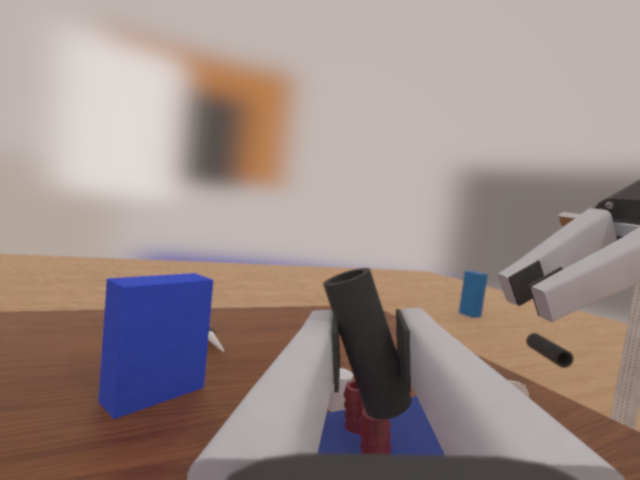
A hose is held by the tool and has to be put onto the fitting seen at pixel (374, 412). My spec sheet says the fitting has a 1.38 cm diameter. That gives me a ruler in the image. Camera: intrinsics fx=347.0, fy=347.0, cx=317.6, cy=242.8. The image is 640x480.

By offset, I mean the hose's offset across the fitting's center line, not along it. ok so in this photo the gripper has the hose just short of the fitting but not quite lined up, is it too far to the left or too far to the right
too far to the right
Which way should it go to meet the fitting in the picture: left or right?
Left
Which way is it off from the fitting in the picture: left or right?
Right
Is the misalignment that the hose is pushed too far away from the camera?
No
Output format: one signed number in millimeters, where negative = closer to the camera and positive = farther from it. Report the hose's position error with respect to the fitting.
-11.7
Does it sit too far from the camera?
No.
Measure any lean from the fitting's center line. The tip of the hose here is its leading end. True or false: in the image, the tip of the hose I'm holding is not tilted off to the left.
True
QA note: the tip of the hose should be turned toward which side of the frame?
Left
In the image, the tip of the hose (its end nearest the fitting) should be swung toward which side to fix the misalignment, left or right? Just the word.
left
